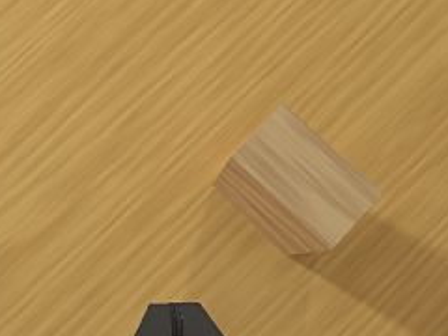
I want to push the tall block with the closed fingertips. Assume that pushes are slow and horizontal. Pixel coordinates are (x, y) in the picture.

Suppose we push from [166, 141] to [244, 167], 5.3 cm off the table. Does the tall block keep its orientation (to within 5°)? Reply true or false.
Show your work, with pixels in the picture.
In the picture, it goes mostly right.
The center of mass is at [284, 188]. Projected to the push's height, it's at [293, 182].
The push's line passes through the center of mass.
Pushing right, through the center of mass, slides it with almost no turn.
Answer: true
